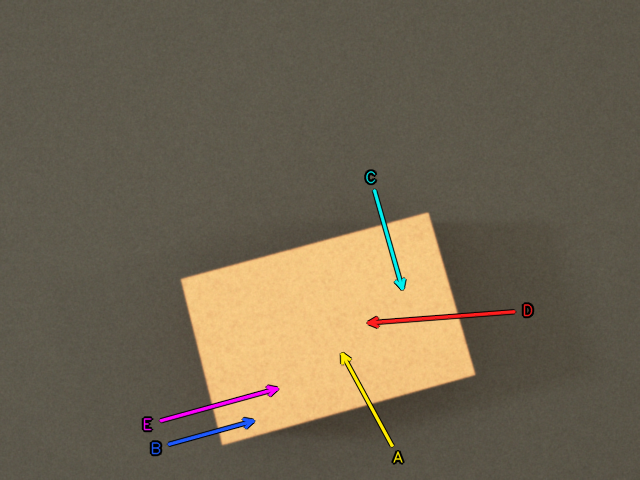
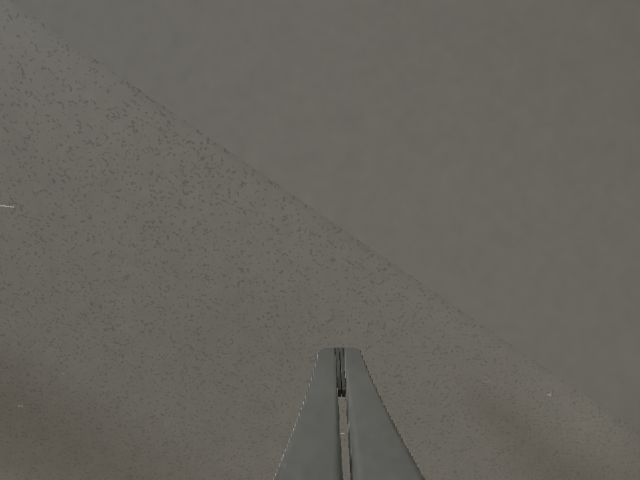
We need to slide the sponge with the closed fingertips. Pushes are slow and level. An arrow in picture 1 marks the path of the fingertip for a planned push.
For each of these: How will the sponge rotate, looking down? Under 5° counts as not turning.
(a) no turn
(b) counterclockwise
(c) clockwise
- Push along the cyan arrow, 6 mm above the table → c
